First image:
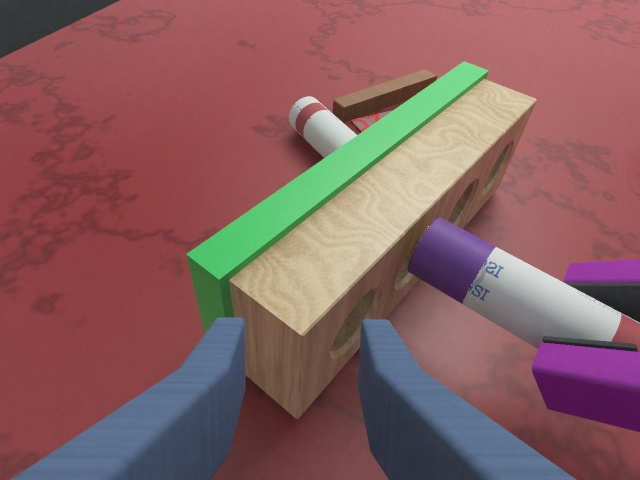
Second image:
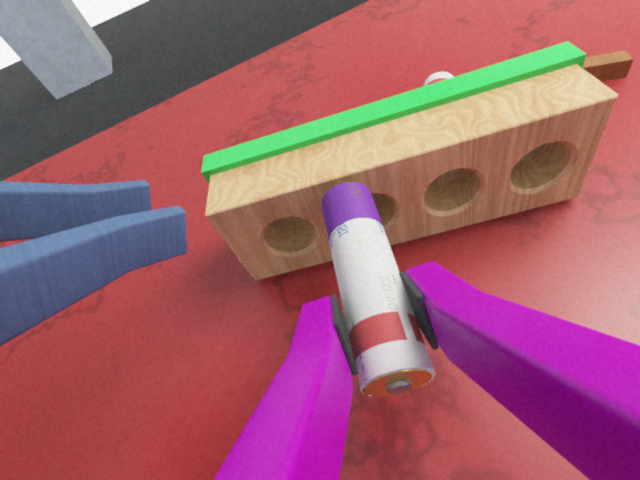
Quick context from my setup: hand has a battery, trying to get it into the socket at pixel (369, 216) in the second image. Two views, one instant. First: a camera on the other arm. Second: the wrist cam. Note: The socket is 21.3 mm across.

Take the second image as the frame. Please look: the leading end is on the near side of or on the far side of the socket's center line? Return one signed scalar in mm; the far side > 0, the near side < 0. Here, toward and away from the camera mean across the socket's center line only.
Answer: -14.4
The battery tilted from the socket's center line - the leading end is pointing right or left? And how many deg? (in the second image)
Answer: Left, 1.7 degrees
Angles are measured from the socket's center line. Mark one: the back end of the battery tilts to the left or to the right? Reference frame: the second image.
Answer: right
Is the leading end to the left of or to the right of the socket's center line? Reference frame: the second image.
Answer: Left
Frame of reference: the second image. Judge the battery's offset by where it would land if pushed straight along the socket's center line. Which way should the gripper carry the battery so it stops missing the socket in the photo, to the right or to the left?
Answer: It should carry it to the right.
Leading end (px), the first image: x=423, y=244
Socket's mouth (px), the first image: x=415, y=258
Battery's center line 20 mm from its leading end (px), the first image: x=487, y=280
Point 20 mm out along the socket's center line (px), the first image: x=471, y=291
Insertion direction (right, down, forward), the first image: [-0.78, -0.49, 0.40]
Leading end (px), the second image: x=346, y=201
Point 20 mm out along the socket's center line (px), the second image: x=380, y=256
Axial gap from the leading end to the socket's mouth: 3.2 mm
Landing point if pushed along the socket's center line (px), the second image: x=344, y=195
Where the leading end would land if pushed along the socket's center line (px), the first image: x=414, y=239
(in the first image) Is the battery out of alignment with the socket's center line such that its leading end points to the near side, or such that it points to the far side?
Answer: Near side
